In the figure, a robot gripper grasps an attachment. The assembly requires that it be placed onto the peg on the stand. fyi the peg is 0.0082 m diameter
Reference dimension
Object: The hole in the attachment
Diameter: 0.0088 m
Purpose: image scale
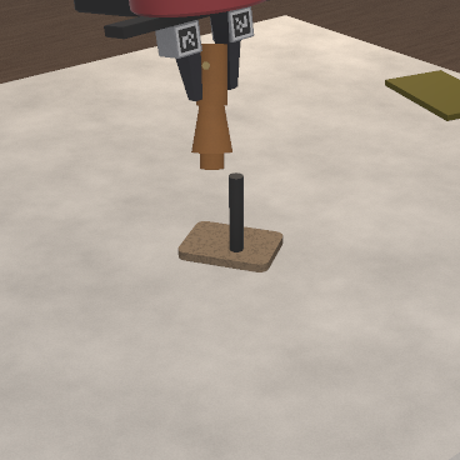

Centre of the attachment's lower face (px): (212, 168)
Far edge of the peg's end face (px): (236, 172)
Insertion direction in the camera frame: [-0.01, 0.88, 0.47]
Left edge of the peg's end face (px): (228, 175)
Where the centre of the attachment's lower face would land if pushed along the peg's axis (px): (212, 176)
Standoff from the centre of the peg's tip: 4.5 mm
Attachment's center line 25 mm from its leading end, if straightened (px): (211, 127)
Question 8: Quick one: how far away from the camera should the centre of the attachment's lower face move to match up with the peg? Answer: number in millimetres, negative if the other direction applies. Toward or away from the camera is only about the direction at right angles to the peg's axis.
0.1
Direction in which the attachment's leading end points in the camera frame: [0.00, 0.99, 0.14]
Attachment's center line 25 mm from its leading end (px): (211, 123)
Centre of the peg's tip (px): (236, 175)
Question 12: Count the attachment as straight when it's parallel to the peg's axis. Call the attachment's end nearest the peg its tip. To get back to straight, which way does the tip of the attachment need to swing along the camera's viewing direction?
Away from the camera
